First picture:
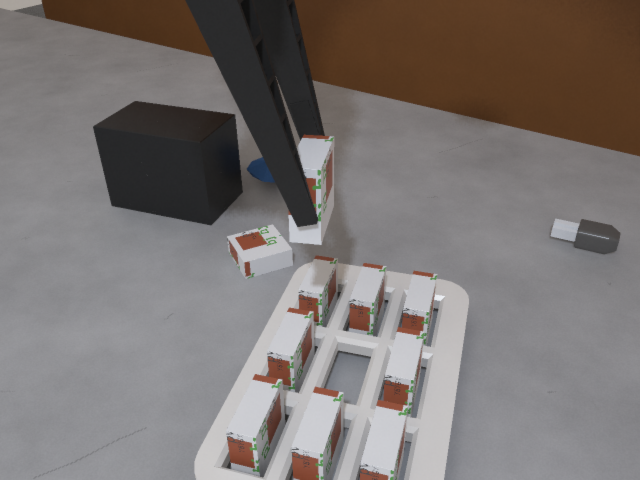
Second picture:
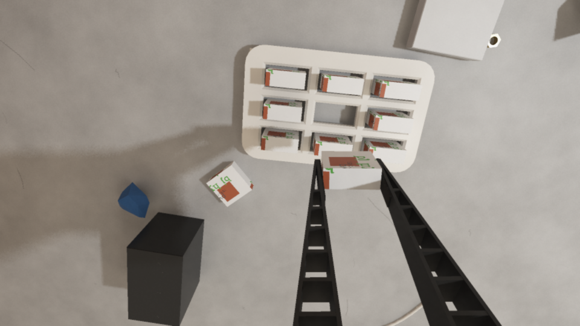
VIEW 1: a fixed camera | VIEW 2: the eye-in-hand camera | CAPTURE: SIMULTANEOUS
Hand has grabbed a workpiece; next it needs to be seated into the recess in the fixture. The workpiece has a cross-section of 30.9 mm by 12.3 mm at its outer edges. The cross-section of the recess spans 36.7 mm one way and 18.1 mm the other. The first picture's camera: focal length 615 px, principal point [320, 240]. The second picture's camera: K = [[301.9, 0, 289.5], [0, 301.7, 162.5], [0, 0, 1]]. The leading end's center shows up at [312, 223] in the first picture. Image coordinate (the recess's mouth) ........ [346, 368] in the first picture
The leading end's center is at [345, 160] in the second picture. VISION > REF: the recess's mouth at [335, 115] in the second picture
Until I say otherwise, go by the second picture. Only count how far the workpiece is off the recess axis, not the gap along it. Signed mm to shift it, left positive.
-1.7 mm
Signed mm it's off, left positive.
1.7 mm
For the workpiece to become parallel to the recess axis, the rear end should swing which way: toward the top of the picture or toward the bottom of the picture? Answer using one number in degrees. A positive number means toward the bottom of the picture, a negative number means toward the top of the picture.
0
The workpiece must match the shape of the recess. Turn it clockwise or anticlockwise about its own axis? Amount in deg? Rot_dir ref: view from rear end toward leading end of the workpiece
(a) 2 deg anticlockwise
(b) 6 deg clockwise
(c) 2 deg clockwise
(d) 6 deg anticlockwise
b
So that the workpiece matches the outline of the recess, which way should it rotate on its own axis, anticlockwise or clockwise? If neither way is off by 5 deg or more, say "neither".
clockwise
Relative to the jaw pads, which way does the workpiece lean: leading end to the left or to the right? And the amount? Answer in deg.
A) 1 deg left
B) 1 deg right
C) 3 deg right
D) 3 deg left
C
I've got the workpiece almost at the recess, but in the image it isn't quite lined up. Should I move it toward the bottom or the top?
top
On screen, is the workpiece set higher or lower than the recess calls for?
lower
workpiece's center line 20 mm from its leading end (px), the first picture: [312, 178]
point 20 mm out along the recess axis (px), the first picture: [347, 336]
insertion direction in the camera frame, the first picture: [0.02, 0.83, 0.56]
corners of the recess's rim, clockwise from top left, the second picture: [315, 102], [358, 106], [355, 127], [313, 123]
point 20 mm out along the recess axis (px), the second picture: [338, 119]
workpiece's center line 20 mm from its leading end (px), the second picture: [349, 171]
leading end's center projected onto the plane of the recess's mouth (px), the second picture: [332, 131]
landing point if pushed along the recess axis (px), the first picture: [316, 362]
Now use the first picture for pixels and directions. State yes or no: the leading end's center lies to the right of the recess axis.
no
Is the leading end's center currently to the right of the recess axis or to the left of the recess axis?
left
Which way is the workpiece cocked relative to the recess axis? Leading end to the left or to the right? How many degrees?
left, 1 deg
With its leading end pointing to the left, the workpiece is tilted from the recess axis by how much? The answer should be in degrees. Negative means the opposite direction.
+1
